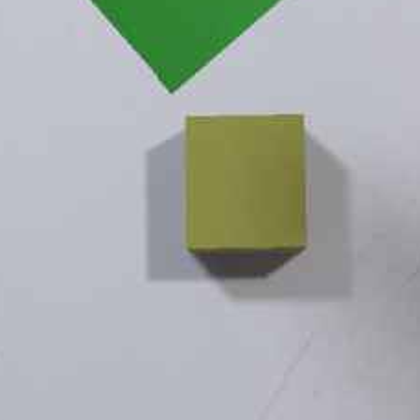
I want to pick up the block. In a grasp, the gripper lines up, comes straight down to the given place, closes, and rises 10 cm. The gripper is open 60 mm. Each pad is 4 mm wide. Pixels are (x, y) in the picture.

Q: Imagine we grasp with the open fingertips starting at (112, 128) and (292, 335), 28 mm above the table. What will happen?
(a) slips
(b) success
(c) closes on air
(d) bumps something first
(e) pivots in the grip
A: c
